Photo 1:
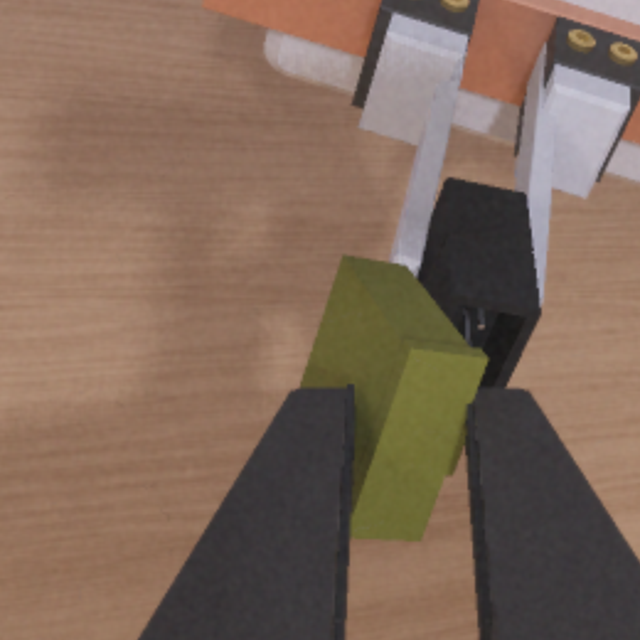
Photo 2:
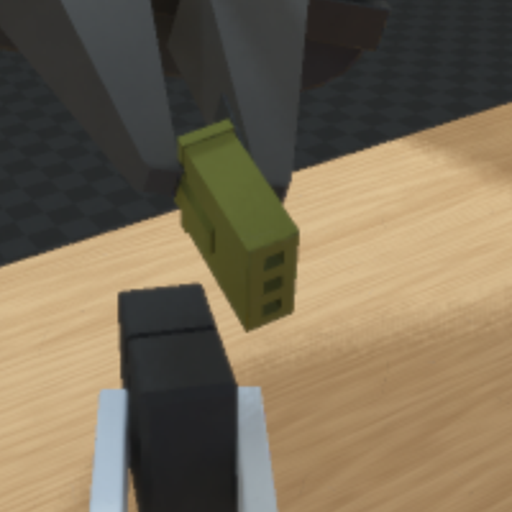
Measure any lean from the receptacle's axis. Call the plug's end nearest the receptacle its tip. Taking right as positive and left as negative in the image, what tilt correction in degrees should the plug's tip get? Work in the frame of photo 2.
-9°
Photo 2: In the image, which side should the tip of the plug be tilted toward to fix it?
Left
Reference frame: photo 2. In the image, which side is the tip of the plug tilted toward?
Right
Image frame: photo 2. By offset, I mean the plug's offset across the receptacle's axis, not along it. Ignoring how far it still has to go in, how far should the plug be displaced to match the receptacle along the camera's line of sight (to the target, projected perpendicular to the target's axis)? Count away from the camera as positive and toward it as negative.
+2 mm
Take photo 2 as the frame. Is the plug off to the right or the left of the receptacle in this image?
The right
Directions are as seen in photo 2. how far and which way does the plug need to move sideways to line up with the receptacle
19 mm left
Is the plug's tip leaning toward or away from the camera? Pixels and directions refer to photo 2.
It's leaning away from the camera.
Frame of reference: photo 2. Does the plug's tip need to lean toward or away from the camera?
It needs to lean toward the camera.
